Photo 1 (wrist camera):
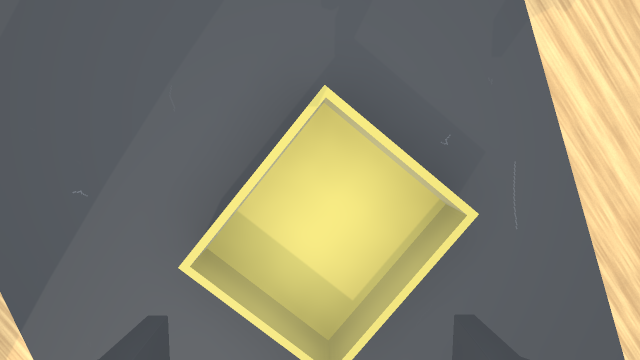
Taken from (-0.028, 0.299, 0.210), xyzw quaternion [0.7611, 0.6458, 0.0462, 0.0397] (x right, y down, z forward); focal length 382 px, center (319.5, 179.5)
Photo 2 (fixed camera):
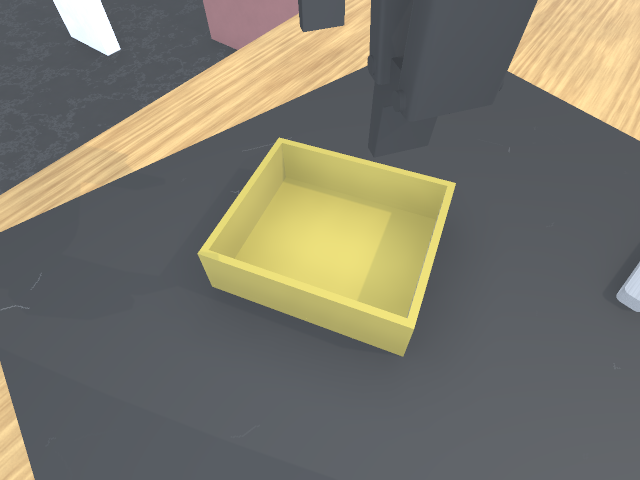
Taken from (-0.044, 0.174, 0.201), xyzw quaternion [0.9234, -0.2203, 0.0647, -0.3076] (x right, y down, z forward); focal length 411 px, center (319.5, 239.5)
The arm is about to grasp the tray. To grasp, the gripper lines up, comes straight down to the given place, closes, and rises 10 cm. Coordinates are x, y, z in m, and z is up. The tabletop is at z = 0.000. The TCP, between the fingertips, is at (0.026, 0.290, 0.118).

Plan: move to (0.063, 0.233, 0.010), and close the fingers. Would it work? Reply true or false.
false

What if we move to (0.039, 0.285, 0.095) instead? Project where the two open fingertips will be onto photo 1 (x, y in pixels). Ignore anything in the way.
(188, 347) and (416, 346)
